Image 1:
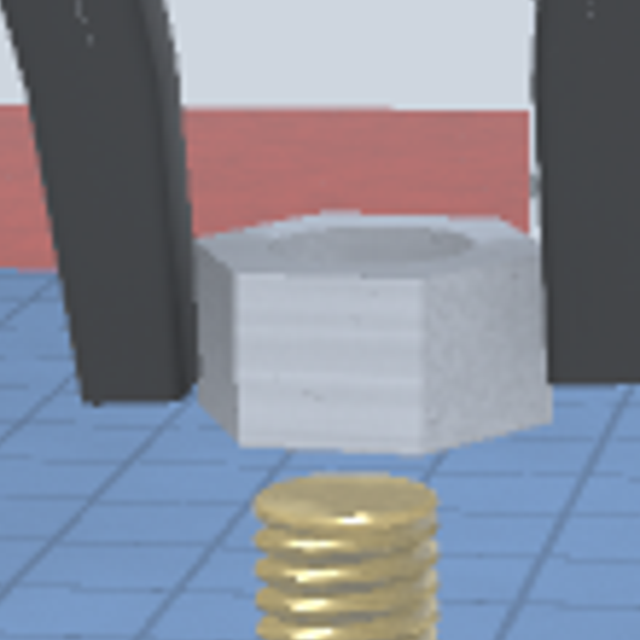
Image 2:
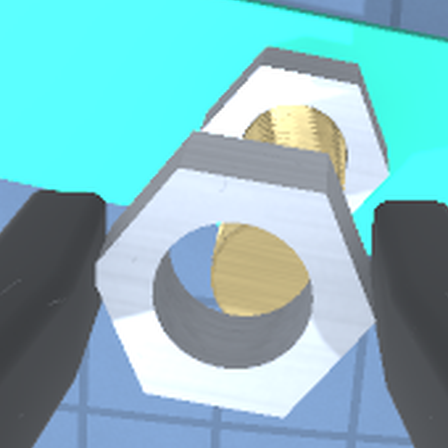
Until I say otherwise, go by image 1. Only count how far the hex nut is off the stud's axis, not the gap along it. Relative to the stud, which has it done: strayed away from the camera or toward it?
toward

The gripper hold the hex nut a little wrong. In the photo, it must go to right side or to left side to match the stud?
Left side

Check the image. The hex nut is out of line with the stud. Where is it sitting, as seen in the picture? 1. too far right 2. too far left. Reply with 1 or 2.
1
